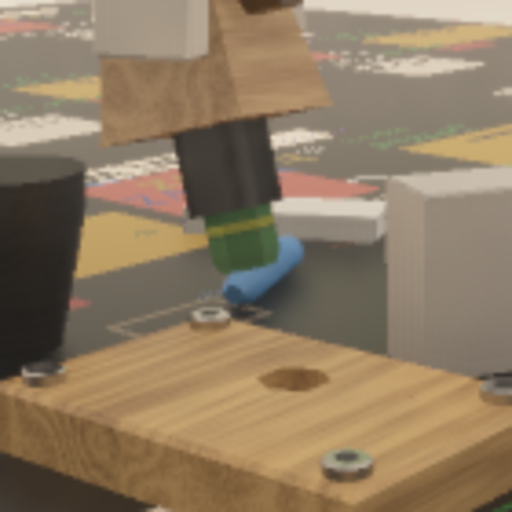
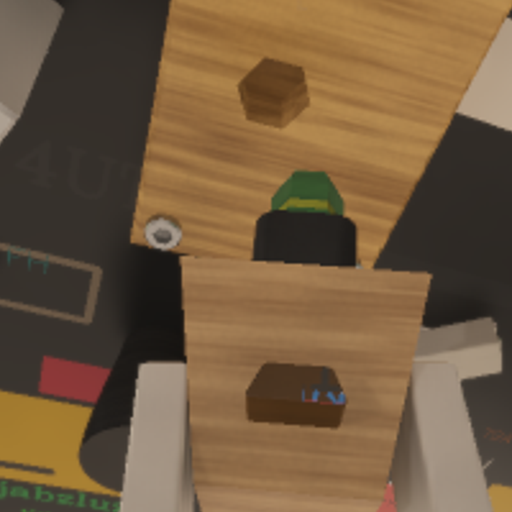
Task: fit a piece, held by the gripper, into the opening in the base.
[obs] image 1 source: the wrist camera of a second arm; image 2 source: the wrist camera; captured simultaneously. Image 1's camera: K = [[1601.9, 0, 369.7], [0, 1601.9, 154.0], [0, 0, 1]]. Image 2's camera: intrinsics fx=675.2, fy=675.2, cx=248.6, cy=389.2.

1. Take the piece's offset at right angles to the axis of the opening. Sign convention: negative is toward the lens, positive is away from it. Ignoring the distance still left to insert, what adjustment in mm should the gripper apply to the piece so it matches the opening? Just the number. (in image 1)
2.0
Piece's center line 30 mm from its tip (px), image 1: x=208, y=67
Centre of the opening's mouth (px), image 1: x=293, y=379
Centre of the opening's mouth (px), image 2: x=274, y=94
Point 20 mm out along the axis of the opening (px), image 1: x=291, y=249
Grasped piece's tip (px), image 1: x=248, y=268
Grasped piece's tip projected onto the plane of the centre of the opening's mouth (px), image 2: x=302, y=123
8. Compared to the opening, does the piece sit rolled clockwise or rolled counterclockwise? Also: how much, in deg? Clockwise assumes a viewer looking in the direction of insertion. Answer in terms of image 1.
Counterclockwise, 15°
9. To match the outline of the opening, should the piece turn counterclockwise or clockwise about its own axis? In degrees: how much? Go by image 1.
Clockwise, 15°
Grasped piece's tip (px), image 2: x=308, y=188
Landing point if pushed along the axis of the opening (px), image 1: x=251, y=384
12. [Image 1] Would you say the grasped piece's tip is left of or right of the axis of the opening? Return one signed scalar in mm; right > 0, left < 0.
-6.2
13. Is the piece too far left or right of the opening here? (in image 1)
left
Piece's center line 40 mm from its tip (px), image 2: x=289, y=455
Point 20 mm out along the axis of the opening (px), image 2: x=277, y=169
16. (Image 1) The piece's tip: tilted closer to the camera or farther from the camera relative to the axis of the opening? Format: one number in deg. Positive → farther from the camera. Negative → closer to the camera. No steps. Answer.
-12
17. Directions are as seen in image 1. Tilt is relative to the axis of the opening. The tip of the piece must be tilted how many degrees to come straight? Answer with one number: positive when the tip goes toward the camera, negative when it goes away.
-12°
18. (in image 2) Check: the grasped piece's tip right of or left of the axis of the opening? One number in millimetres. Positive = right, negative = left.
4.1
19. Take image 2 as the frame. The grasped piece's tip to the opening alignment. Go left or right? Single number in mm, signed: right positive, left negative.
-4.1
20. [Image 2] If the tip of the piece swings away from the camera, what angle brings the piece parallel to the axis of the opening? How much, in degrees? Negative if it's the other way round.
14
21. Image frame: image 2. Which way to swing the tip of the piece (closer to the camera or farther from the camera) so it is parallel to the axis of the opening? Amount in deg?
Farther, 14°
